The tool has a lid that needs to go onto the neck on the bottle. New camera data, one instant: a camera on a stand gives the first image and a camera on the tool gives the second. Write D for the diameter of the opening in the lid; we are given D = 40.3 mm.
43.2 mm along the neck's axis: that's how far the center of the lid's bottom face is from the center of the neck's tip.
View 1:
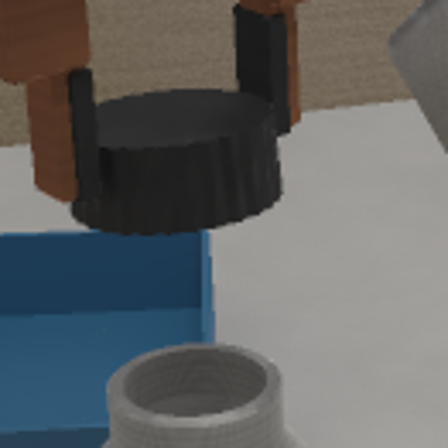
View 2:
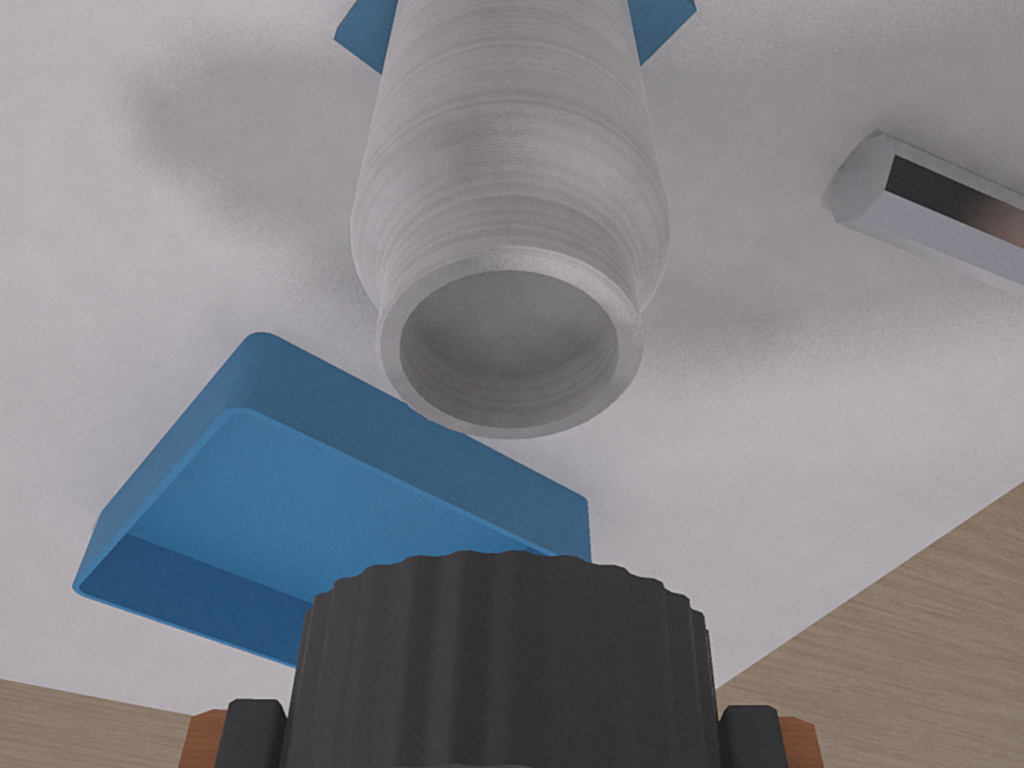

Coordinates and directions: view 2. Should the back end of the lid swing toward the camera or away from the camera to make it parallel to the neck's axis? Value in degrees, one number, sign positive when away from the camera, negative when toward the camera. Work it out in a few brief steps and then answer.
Leading end at (505, 639)
10 mm back along its center line: (503, 732)
If it were straight, that would be at (504, 728)
The difference has a component of 4.7 px away from the camera
At about 3.96 px/mm, that's 4.7 / 3.96 = 1.2 mm
Its back end leans asin(1.2 / 10) = 7° that way, so its leading end points toward the camera
So: -7
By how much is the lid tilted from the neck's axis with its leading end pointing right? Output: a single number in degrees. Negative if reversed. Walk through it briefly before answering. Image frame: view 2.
Leading end at (505, 639)
10 mm back along its center line: (503, 732)
If it were straight, that would be at (504, 728)
The difference has a component of 1.8 px left
At about 9.61 px/mm, that's 1.8 / 9.61 = 0.2 mm
Its back end leans asin(0.2 / 10) = 1° that way, so its leading end points right
So: 1
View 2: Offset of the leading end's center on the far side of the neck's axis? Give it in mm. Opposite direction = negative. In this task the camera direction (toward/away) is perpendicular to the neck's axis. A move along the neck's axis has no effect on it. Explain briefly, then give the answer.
View 2: leading end at (505, 639), neck at (509, 356)
View 1: leading end at (177, 201), neck at (195, 381)
Let g be the gap along the axis, d the offset away from view 2's camera, and s the offset to the right in view 2
s ≈ 0.0 mm
In view 2 it looks 31.6 mm out along the axis: 0.7 g + 0.72 d = 31.6
In view 1 it looks -1.1 mm across the axis (right is positive): -0.6 d - 0.8 s = -1.1
Solving: g = 43.3 mm, d = 1.8 mm
So: 1.8
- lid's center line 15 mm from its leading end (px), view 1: (169, 133)
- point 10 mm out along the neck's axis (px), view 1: (192, 342)
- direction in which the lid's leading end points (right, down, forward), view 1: [0.03, 0.92, 0.38]
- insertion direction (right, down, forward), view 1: [-0.05, 0.88, 0.46]
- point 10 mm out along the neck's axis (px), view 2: (508, 407)
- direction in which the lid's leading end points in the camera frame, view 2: [0.03, -0.80, 0.60]
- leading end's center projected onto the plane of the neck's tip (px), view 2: (508, 365)
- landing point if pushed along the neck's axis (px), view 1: (190, 378)
